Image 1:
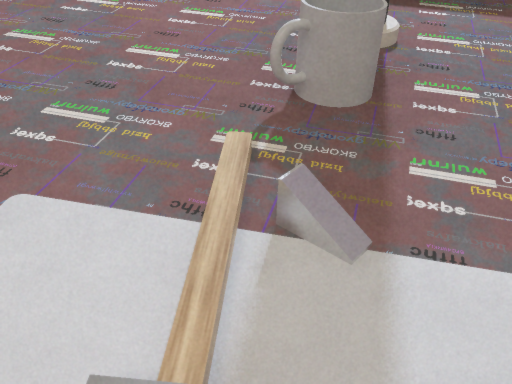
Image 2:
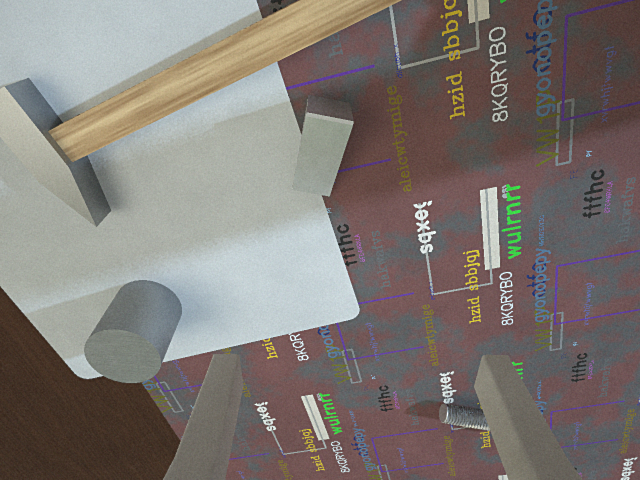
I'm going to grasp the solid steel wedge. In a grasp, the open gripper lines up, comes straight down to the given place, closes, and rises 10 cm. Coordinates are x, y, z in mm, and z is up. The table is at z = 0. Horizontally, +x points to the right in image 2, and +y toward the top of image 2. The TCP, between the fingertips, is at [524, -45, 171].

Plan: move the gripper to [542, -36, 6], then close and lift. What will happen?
A finger hits the solid steel wedge on the way in.

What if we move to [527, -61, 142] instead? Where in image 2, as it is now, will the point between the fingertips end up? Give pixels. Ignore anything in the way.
[361, 338]

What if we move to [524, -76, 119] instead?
[346, 325]

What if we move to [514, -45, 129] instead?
[320, 276]

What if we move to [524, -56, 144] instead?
[351, 330]
